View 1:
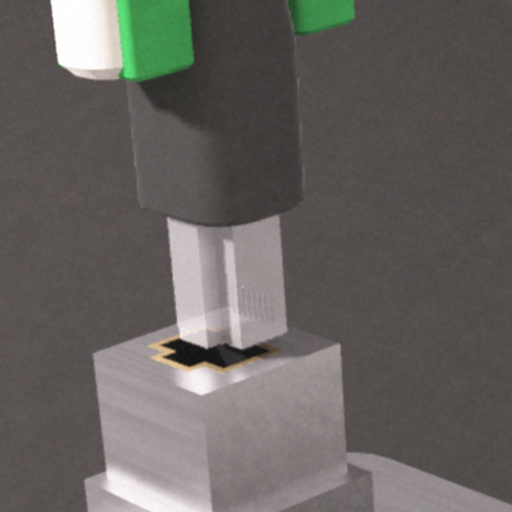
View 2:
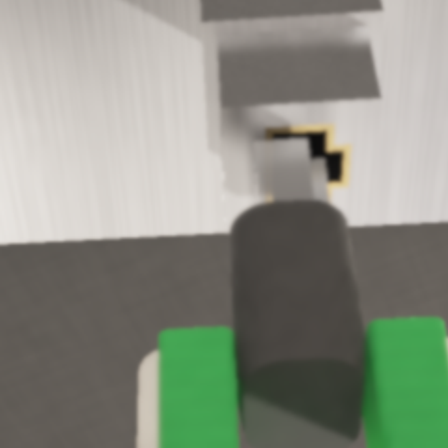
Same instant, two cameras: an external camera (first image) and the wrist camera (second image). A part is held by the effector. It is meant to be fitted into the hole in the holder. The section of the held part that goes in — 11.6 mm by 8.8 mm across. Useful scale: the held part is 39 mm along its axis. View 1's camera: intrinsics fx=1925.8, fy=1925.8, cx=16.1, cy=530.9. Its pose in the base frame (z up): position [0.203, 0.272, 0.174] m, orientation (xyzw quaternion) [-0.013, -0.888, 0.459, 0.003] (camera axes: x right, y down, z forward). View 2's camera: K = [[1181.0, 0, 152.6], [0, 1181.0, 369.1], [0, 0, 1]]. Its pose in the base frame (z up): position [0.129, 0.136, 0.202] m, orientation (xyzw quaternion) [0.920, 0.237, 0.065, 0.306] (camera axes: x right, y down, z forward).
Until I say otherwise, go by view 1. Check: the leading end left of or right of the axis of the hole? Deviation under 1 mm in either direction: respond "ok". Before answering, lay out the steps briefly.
Leading end at x=231, y=331, hole at x=214, y=348
Gap along the axis ≈ 1.3 mm
Pushed straight in, it lands at x=232, y=342
Its miss has a component of 18.7 px right
Scale that way ≈ 8.81 px/mm
Offset = 18.7 / 8.81 = 2.1 mm
Answer: right
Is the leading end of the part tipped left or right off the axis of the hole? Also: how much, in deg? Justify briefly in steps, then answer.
Leading end at x=231, y=331
30 mm back along its center line: x=210, y=69
If it were straight, that would be at x=210, y=69
The difference has a component of 0.0 px right
At about 9.36 px/mm, that's 0.0 / 9.36 = 0.0 mm
Its rear end leans asin(0.0 / 30) = 0° that way
Answer: 0°
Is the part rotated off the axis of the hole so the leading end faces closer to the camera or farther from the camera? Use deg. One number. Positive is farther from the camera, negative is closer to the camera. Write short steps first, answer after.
If it were straight, the part would be seen about 70° from end-on
It's seen about 70° from end-on
Its rear end leans 70 - 70 = 0°
Answer: 0
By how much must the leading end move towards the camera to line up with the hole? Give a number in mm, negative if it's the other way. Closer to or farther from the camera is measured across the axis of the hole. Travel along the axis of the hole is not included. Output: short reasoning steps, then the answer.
View 1: leading end at x=231, y=331, hole at x=214, y=348
View 2: leading end at x=280, y=175, hole at x=299, y=168
Let g be the gap along the axis, d the offset away from view 1's camera, and s the offset to the right in view 1
s ≈ 2.1 mm
In view 1 it looks 1.7 mm out along the axis: 0.94 g + 0.35 d = 1.7
In view 2 it looks -2.5 mm across the axis (right is positive): -0.68 d - 0.73 s = -2.5
Solving: g = 1.3 mm, d = 1.4 mm
Answer: 1.4
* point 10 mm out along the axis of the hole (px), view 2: x=305, y=220
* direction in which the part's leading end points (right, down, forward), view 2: [0.01, -0.75, 0.66]
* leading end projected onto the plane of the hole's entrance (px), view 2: x=279, y=168
